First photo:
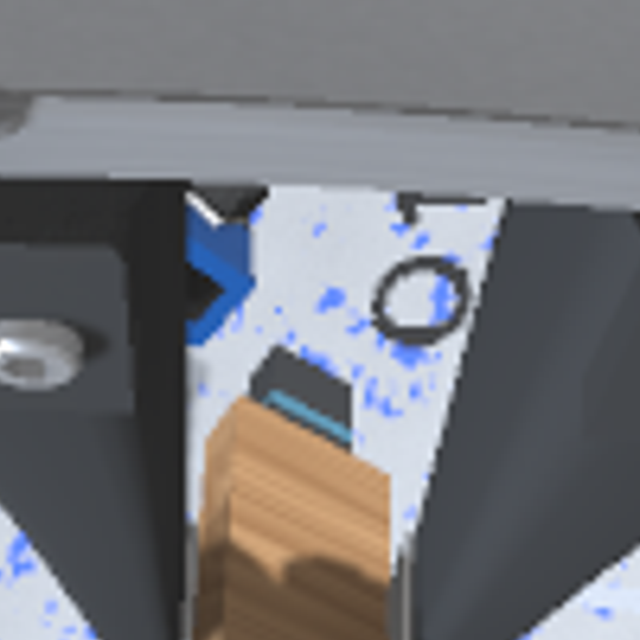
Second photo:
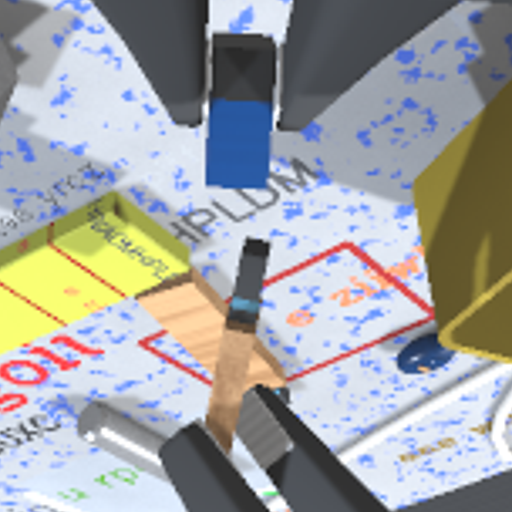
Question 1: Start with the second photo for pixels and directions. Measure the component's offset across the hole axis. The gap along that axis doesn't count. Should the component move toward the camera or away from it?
toward
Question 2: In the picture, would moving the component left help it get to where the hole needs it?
Yes
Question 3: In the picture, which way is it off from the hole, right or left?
right
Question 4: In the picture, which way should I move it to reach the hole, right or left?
left
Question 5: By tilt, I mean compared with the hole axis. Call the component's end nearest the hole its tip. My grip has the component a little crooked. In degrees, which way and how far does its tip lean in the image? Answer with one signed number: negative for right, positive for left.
-7°
